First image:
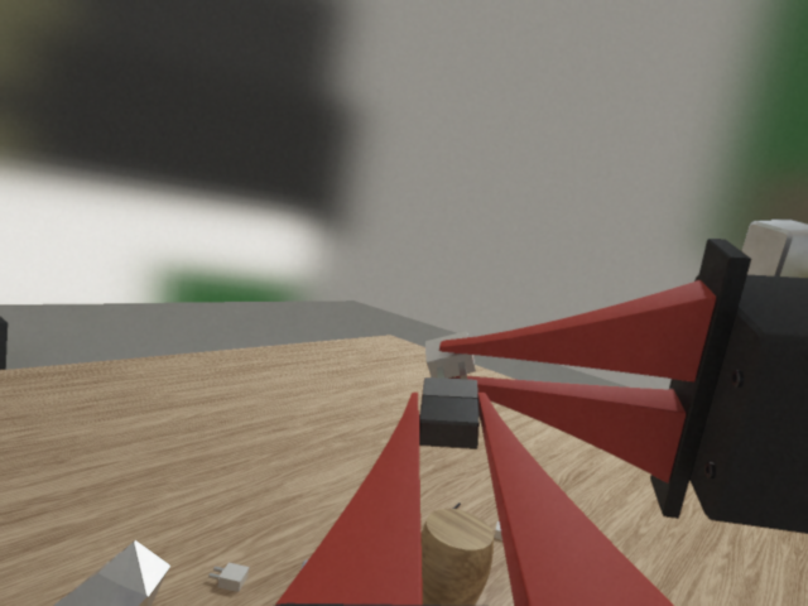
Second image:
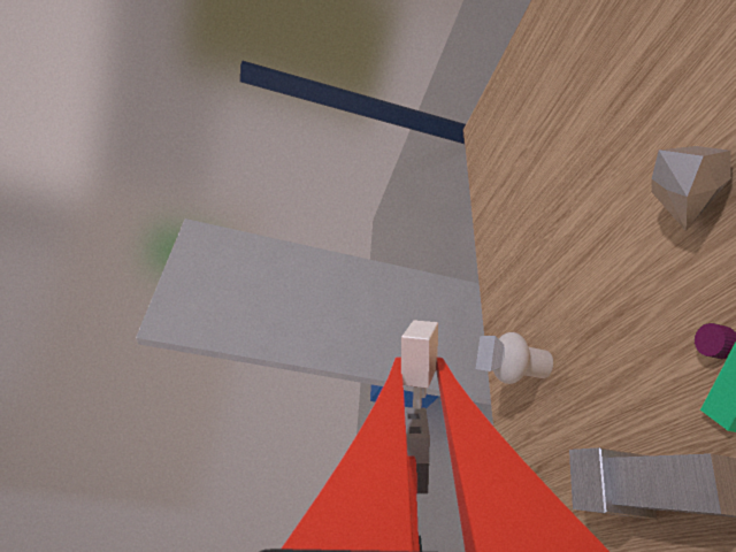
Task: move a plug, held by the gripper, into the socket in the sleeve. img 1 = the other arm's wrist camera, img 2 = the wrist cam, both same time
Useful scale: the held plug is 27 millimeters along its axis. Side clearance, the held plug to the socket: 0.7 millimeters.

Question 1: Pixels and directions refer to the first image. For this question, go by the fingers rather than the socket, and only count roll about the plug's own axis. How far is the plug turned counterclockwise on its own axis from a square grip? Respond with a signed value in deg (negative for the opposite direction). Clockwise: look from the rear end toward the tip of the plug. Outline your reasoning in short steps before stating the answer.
Across its tip, its midline runs from [438, 384] to [467, 377]
Square in the fingers, that would run from [438, 380] to [467, 381]
So it's rolled about 16° clockwise
Final answer: -16
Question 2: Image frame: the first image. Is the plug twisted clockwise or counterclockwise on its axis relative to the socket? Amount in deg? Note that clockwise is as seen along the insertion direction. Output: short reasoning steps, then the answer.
Across its tip, its midline runs from [438, 384] to [467, 377]
Matched to the socket, that would run from [438, 380] to [467, 381]
So it's rolled about 16° clockwise
Final answer: clockwise, 16°
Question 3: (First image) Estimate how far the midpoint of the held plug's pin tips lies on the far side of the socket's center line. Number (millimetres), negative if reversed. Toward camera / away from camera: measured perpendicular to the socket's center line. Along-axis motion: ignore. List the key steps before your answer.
The first image: tip at [453, 380], socket at [450, 390]
The second image: tip at [419, 401], socket at [414, 422]
Let g be the gap along the axis, d the offset away from the first image's camera, and s the offset to the right in the first image
s ≈ 0.9 mm
In the first image it looks 3.5 mm out along the axis: 0.54 g - 0.84 d = 3.5
In the second image it looks 7.0 mm out along the axis: 0.82 g + 0.04 d - 0.58 s = 7.0
Solving: g = 9.1 mm, d = 1.7 mm
Final answer: +1.7
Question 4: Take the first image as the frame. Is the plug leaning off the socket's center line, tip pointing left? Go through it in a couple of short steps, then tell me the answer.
Tip at [453, 380]
10 mm back along its center line: [451, 366]
If it were straight, that would be at [453, 366]
The difference has a component of 2.2 px left
At about 2.7 px/mm, that's 2.2 / 2.7 = 0.8 mm
Its rear end leans asin(0.8 / 10) = 5° that way, so its tip points right
Final answer: no
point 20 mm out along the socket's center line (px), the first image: [451, 361]
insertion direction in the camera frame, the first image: [-0.10, 0.39, -0.91]
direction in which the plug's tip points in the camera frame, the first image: [-0.02, 0.40, -0.92]
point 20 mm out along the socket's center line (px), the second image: [415, 372]
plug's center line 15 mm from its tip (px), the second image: [420, 361]
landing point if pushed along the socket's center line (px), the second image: [419, 423]
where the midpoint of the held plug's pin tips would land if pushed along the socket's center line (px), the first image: [452, 395]
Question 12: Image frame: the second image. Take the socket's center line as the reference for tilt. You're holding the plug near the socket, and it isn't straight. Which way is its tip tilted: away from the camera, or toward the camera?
toward
